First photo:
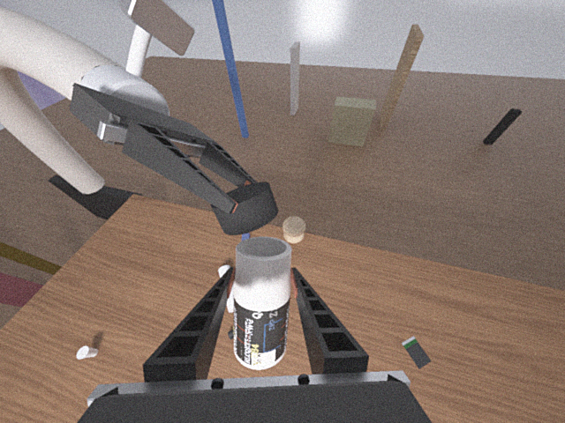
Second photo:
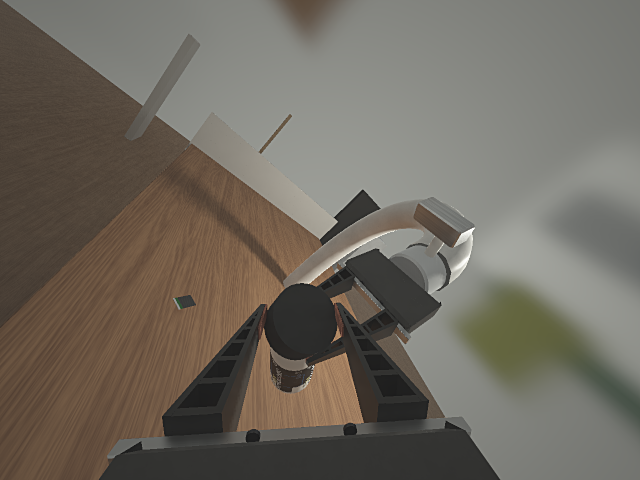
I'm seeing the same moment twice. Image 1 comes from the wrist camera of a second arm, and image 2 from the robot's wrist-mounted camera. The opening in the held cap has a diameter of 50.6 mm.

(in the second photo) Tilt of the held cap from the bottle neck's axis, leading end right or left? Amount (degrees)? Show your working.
Leading end at (295, 325)
20 mm back along its center line: (304, 317)
If it were straight, that would be at (297, 310)
The difference has a component of 8.0 px right
At about 1.27 px/mm, that's 8.0 / 1.27 = 6.3 mm
Its back end leans asin(6.3 / 20) = 18° that way, so its leading end points left
Final answer: 18° left
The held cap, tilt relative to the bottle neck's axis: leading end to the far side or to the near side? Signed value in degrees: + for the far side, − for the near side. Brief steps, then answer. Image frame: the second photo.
Leading end at (295, 325)
20 mm back along its center line: (304, 317)
If it were straight, that would be at (297, 310)
The difference has a component of 4.7 px to the near side
At about 1.11 px/mm, that's 4.7 / 1.11 = 4.2 mm
Its back end leans asin(4.2 / 20) = 12° that way, so its leading end points to the far side
Final answer: 12
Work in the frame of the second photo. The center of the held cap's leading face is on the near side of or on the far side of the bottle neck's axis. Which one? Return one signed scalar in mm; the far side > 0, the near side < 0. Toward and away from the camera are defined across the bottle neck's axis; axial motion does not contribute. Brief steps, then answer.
The second photo: leading end at (295, 325), bottle neck at (298, 321)
The first photo: leading end at (250, 219), bottle neck at (264, 246)
Let g be the gap along the axis, d the offset away from the second photo's camera, and s the offset to the right in the second photo
s ≈ -2.3 mm
In the second photo it looks -3.3 mm out along the axis: 0.54 g + 0.84 d + 0.01 s = -3.3
In the first photo it looks 24.4 mm out along the axis: 0.91 g - 0.23 d - 0.33 s = 24.4
Solving: g = 21.5 mm, d = -17.7 mm
Final answer: -17.7
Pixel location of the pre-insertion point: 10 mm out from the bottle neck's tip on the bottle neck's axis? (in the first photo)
(264, 235)
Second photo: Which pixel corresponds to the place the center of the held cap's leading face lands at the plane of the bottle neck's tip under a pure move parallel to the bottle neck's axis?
(293, 338)
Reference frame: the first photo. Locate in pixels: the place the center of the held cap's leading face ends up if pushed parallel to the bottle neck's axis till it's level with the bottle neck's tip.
(250, 240)
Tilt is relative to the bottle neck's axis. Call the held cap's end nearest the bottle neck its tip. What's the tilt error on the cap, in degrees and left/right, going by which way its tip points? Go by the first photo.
21° right
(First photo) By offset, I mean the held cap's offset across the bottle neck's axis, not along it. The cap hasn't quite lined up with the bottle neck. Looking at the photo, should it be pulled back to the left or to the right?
It should be pulled back to the right.
